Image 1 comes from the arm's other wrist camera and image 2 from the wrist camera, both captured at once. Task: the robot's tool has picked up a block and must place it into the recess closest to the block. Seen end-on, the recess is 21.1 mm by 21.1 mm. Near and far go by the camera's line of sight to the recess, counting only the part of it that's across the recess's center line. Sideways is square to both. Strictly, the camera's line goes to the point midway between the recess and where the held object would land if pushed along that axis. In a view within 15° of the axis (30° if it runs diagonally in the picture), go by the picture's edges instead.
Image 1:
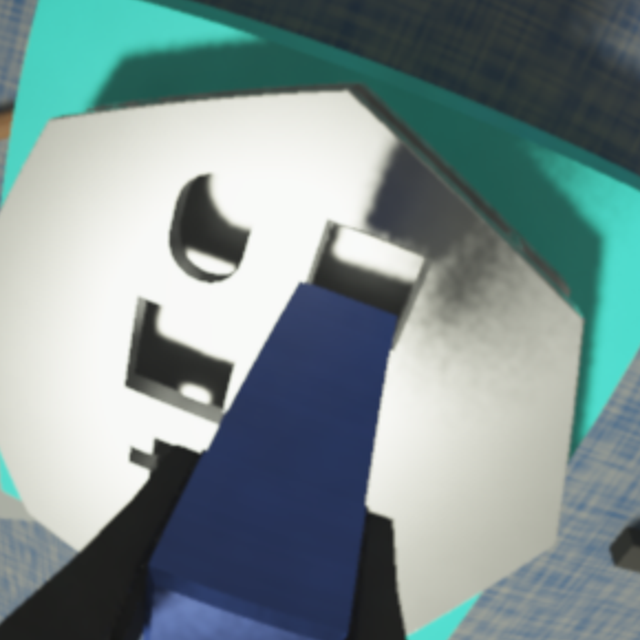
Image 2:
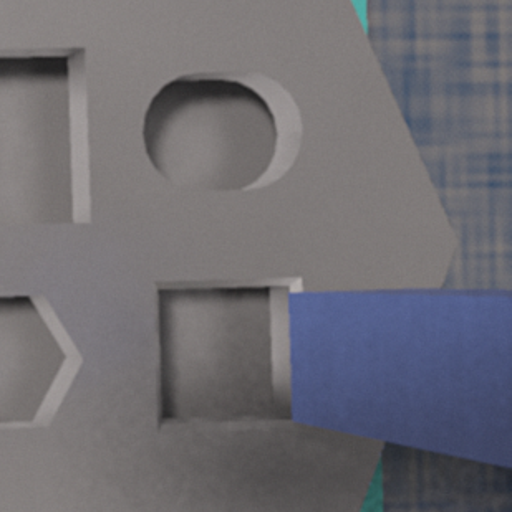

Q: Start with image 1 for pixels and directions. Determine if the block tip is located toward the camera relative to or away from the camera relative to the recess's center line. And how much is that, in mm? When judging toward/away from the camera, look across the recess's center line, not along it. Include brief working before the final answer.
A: Image 1: tip at (333, 338), recess at (361, 287)
Image 2: tip at (348, 354), recess at (230, 354)
Let g be the gap along the axis, d the offset away from image 1's camera, and s the offset to the right in image 1
s ≈ -1.8 mm
In image 1 it looks 9.7 mm out along the axis: 0.4 g + 0.92 d + 0.02 s = 9.7
In image 2 it looks 14.0 mm out along the axis: 0.47 g - 0.87 d + 0.15 s = 14.0
Solving: g = 27.7 mm, d = -1.5 mm
So: Toward, 1.5 mm

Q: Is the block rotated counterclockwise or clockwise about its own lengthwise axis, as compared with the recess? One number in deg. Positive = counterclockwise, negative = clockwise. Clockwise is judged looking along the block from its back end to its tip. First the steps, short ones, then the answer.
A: Across its tip, its midline runs from (291, 323) to (374, 353)
Matched to the recess, that would run from (291, 323) to (374, 353)
So it's rolled about 0°
So: 0

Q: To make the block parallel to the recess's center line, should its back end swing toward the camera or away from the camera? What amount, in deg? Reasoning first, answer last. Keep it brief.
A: Tip at (333, 338)
50 mm back along its center line: (259, 560)
If it were straight, that would be at (259, 560)
The difference has a component of 0.0 px away from the camera
At about 6.01 px/mm, that's 0.0 / 6.01 = 0.0 mm
Its back end leans asin(0.0 / 50) = 0° that way
So: 0 degrees

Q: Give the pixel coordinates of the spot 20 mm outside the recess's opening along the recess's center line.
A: (347, 329)

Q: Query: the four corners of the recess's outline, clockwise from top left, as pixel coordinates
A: (330, 224), (426, 261), (391, 345), (300, 312)

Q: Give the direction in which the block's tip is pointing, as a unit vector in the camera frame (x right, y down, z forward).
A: [-0.02, -0.41, 0.91]

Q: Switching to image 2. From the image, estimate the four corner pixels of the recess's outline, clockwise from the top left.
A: (161, 289), (294, 285), (298, 420), (165, 424)

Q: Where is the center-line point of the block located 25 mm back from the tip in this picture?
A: (487, 368)

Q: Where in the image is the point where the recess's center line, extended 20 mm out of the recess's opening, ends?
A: (304, 364)

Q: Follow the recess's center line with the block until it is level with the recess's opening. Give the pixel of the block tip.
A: (239, 342)

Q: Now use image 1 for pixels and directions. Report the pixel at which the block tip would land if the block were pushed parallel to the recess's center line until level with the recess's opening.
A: (355, 277)
